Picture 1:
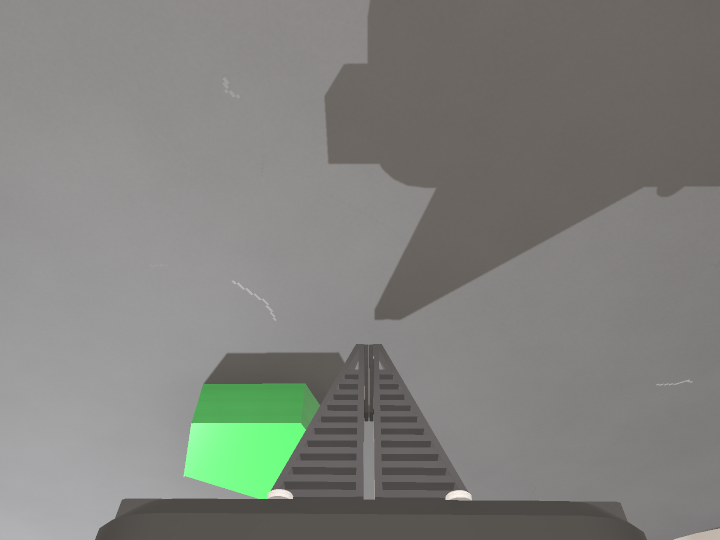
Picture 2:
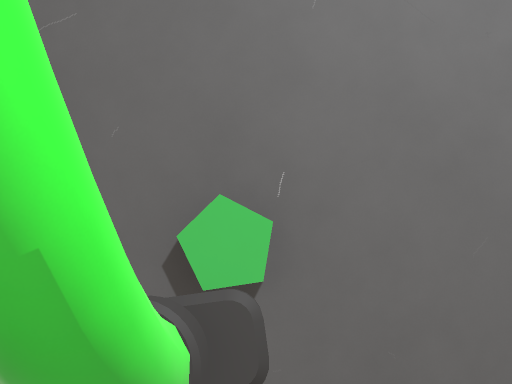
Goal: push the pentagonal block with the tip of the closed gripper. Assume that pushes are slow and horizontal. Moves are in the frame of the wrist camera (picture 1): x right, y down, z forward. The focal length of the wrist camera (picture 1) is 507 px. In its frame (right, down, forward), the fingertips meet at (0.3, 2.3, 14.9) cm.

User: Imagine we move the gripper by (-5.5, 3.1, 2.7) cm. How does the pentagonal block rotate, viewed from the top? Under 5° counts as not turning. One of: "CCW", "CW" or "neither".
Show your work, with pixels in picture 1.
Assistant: The push goes from (368, 349) to (207, 425).
In picture 1, it goes mostly left.
The center of mass is at (261, 442).
The push's line passes above the center of mass.
Pushing left, above the center of mass, turns it counterclockwise.
Answer: CCW

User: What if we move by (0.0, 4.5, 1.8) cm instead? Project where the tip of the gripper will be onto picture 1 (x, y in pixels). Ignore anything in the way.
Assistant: (367, 479)

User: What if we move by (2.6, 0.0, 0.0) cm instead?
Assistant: (456, 349)

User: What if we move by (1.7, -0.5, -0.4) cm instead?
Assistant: (428, 334)
